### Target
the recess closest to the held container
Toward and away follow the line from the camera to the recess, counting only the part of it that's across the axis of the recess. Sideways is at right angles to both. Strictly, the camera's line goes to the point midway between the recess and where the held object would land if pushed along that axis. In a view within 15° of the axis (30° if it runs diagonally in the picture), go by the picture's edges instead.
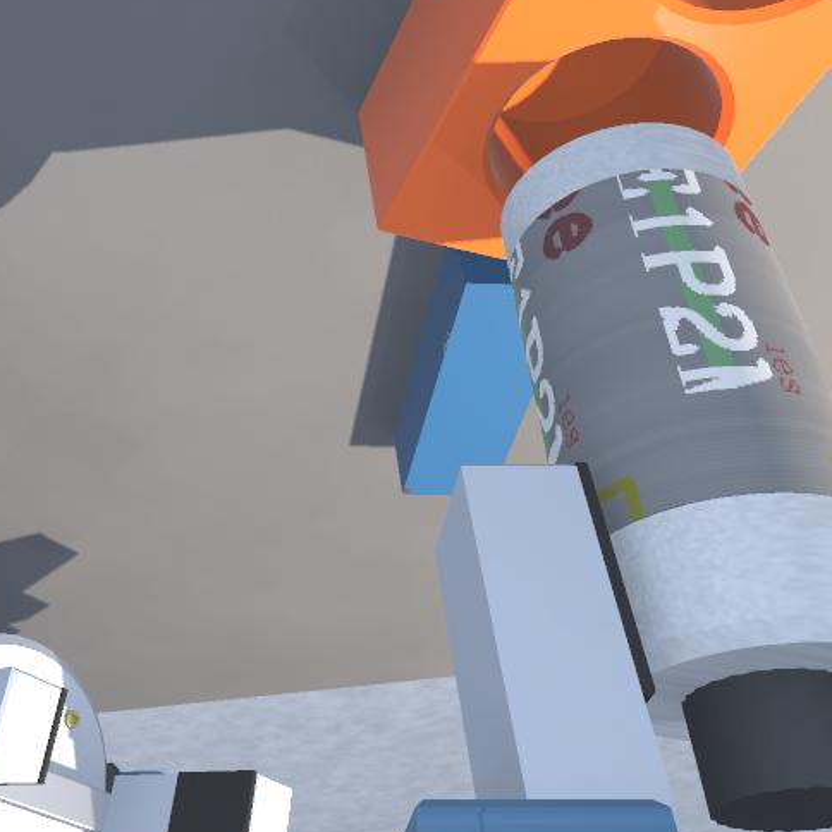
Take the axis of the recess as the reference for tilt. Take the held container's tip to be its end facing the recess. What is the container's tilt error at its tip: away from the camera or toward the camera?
The tip is off by 2° toward the camera.
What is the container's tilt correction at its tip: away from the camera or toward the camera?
The tip needs 2° away from the camera.
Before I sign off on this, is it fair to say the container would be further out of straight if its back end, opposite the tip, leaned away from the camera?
Yes
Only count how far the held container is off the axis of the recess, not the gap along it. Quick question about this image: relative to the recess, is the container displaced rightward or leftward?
It's displaced leftward.
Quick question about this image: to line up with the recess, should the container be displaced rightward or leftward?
It should be displaced rightward.
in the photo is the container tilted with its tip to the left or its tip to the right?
right
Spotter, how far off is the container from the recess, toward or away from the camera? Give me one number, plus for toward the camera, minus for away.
-1.9 mm
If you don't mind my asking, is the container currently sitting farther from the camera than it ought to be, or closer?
farther
